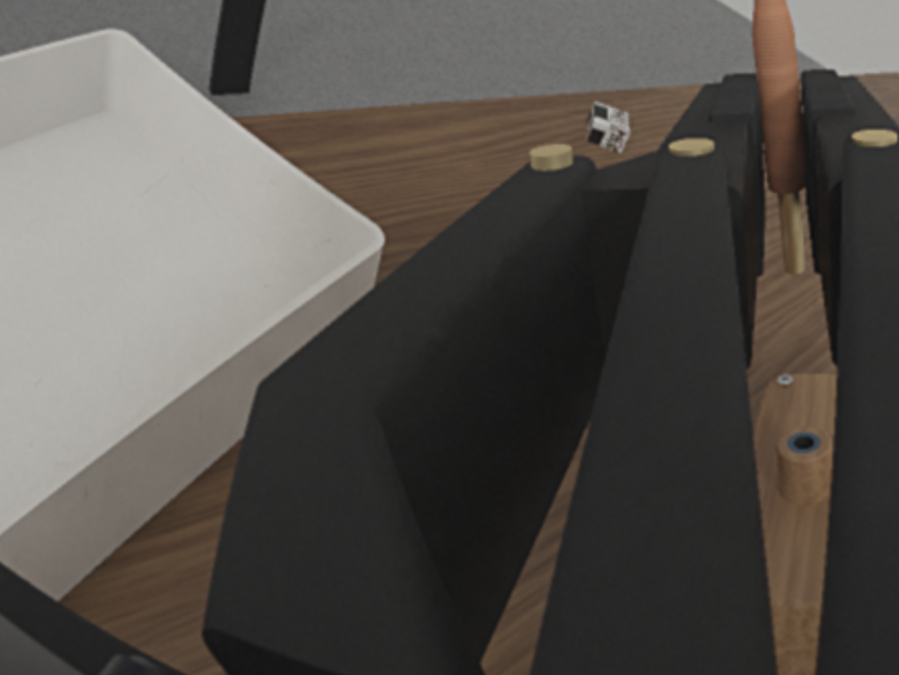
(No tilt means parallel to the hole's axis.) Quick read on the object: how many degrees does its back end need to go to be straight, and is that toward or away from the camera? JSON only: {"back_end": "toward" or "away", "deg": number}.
{"back_end": "away", "deg": 4.9}
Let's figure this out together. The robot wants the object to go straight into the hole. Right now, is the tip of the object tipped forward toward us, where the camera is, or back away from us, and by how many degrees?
Back away from us, 4.9 degrees.
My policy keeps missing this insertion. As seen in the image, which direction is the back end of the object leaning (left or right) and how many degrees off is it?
Left, 1.7 degrees
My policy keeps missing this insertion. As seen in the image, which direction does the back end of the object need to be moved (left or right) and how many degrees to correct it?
Right, 1.7 degrees
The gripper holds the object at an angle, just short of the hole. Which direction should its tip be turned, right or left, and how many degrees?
Left, 1.7 degrees
